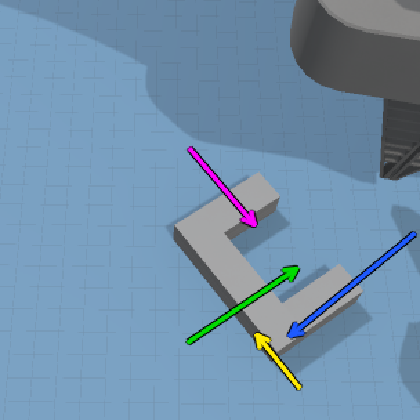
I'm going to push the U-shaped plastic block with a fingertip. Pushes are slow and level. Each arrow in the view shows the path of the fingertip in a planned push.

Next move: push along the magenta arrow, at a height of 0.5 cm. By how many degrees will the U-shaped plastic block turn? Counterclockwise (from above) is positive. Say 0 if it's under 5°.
-13
